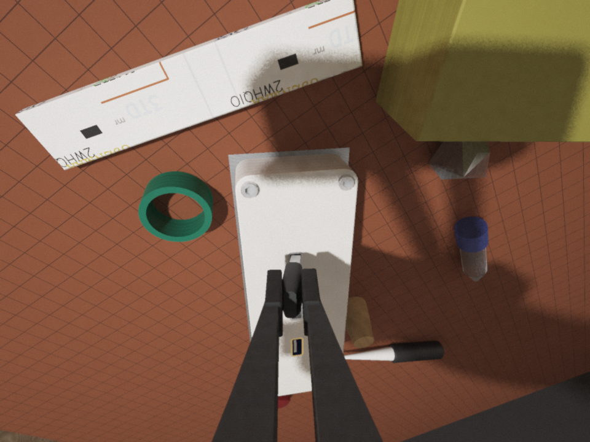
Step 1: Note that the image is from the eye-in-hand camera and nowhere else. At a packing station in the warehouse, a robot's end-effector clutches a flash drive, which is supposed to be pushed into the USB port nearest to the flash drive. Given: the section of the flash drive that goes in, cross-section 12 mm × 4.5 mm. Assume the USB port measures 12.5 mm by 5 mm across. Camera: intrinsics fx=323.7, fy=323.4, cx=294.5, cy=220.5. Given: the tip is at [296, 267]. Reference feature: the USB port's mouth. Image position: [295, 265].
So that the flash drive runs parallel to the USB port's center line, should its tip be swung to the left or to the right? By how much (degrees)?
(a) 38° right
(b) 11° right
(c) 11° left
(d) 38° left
c

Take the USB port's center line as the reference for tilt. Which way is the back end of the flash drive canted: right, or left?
It's canted left.

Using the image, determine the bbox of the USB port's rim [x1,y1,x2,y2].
[290, 253, 301, 276]

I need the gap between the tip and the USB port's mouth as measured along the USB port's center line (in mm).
1.6 mm

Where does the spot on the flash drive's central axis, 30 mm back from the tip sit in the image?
[290, 304]

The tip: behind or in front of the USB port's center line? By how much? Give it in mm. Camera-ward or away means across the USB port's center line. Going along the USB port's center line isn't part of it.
0.0 mm

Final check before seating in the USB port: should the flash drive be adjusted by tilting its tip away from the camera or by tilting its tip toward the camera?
It should be adjusted by tilting its tip 12° toward the camera.

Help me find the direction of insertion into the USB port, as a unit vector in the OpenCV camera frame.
[-0.16, -0.48, 0.87]

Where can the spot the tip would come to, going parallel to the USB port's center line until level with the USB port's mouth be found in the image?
[295, 265]

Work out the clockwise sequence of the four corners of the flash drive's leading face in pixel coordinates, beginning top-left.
[291, 255], [300, 255], [301, 278], [291, 278]

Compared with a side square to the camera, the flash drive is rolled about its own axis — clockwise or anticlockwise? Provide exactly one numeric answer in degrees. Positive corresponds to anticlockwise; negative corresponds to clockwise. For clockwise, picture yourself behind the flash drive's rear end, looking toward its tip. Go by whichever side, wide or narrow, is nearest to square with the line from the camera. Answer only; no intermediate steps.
9

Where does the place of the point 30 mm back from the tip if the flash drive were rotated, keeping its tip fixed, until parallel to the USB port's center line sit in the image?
[308, 314]
